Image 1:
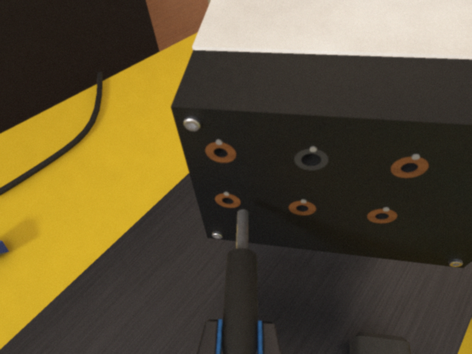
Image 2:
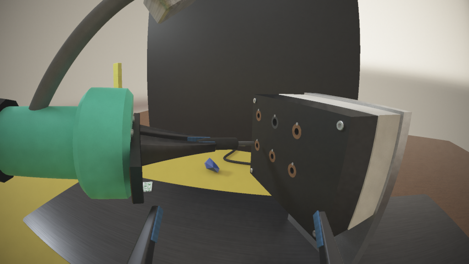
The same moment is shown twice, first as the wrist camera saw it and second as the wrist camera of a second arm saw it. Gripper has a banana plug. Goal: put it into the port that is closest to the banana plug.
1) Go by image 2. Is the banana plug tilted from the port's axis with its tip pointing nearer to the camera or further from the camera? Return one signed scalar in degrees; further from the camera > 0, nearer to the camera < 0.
+9

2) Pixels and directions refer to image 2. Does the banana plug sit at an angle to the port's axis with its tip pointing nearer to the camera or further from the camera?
further

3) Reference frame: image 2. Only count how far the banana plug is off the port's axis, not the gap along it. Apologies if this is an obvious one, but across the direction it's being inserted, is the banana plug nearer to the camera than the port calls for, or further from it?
nearer

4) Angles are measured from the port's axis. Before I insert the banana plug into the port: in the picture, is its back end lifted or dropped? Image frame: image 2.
Lifted

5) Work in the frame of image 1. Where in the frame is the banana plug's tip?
(243, 211)

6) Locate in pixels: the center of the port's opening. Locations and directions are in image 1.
(227, 200)

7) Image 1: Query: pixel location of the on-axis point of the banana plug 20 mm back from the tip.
(241, 262)

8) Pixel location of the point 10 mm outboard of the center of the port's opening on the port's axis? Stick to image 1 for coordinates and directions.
(223, 223)

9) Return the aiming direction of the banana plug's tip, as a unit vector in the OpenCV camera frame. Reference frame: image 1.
[0.04, -0.72, 0.70]

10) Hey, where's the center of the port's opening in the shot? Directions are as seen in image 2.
(257, 145)

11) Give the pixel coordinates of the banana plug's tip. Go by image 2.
(253, 143)

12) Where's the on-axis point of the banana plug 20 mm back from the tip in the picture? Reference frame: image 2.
(233, 143)

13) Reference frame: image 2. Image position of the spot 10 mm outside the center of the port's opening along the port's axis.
(247, 146)

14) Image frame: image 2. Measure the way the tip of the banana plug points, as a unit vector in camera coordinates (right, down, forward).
[0.88, 0.01, 0.47]

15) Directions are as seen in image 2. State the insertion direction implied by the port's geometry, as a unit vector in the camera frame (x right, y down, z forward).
[0.94, -0.07, 0.33]

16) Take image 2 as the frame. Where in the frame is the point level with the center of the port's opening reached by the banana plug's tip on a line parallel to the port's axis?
(260, 142)

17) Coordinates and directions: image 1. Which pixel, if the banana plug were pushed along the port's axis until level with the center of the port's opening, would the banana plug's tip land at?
(245, 195)

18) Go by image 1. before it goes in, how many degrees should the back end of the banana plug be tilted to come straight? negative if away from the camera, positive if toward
-8°

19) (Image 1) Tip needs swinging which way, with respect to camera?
Toward the camera.
